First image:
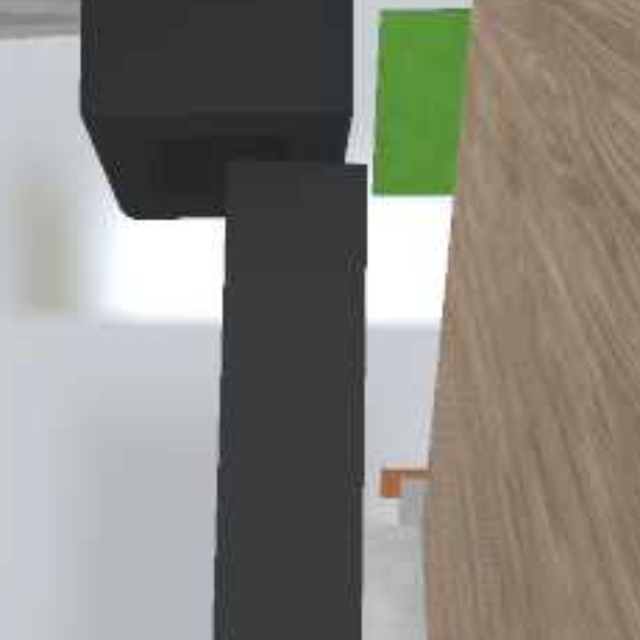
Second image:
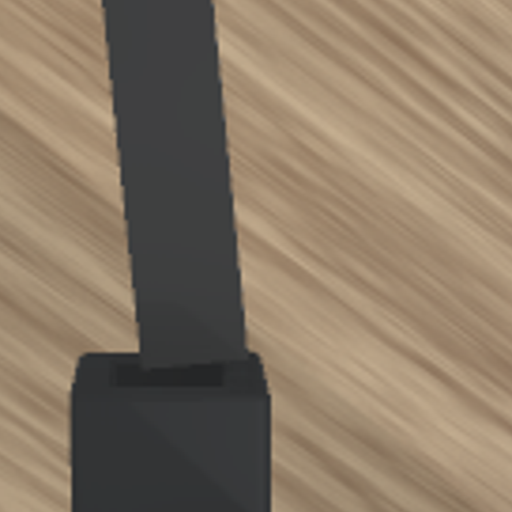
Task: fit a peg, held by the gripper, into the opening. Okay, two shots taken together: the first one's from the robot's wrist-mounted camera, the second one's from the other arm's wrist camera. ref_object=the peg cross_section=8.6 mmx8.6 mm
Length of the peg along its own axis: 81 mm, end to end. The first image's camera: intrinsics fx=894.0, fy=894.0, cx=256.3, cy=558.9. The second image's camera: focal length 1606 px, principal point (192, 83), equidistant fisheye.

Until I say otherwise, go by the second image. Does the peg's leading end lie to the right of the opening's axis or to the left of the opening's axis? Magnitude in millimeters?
Right, 2.1 mm
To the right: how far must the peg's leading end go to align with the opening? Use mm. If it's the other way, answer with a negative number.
-2.1
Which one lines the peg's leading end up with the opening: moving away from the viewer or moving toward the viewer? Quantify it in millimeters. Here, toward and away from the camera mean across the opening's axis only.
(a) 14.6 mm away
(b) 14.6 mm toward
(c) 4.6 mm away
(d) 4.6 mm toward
d
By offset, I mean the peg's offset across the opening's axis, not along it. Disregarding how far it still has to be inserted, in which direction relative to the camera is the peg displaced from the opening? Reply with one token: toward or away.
away
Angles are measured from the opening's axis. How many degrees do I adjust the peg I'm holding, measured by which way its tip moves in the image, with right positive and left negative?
-5°
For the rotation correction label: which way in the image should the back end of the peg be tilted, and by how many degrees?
Right, 5°
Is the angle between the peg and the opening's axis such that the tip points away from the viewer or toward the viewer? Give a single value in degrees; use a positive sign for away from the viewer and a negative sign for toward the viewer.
1
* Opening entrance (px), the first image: (223, 173)
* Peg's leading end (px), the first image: (293, 197)
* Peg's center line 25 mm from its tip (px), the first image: (285, 575)
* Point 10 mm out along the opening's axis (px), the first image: (222, 330)
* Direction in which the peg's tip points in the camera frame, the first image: [0.03, -0.99, 0.11]
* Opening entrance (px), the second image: (169, 372)
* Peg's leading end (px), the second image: (195, 351)
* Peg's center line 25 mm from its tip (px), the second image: (164, 48)
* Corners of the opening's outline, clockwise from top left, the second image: (115, 360), (222, 358), (226, 384), (112, 386)
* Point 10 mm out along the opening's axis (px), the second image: (168, 248)
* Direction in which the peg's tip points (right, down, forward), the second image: [0.10, 0.99, 0.08]
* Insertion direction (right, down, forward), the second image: [0.01, 1.00, 0.06]
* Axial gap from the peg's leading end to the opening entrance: 0.7 mm
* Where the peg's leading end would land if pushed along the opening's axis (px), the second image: (195, 359)
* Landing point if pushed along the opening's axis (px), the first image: (293, 187)
